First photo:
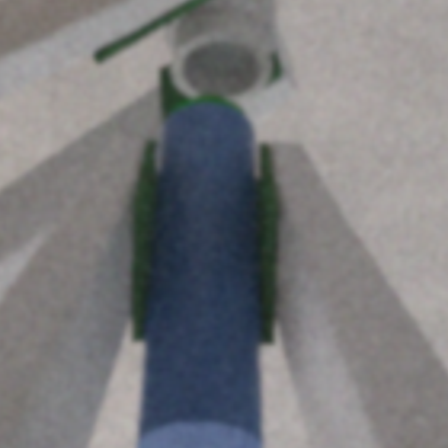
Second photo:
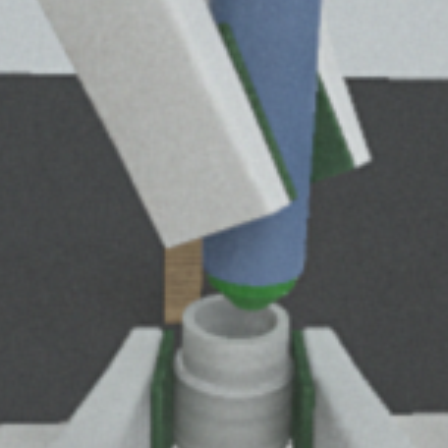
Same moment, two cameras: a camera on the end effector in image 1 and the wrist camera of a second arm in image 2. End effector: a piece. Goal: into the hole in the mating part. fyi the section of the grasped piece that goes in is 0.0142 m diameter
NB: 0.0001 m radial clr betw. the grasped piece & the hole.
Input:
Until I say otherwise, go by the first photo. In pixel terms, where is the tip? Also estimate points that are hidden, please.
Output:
(208, 106)
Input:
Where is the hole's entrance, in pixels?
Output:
(221, 70)
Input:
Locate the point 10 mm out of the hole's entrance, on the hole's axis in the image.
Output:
(220, 111)
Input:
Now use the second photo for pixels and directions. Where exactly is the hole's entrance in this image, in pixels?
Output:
(236, 318)
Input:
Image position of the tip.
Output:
(250, 301)
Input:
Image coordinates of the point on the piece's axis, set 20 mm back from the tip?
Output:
(256, 187)
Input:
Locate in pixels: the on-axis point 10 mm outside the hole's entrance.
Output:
(238, 264)
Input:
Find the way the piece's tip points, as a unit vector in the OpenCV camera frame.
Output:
[-0.04, 0.94, 0.34]
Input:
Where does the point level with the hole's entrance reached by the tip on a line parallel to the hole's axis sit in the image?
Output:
(249, 329)
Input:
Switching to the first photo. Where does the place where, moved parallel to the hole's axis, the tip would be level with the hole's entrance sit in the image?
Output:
(209, 85)
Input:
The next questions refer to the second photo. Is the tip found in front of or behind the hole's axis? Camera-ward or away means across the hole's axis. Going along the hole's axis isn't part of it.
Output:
In front
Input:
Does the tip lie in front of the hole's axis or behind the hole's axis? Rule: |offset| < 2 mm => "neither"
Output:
In front
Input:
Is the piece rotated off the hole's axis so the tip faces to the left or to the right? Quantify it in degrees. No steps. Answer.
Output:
0°
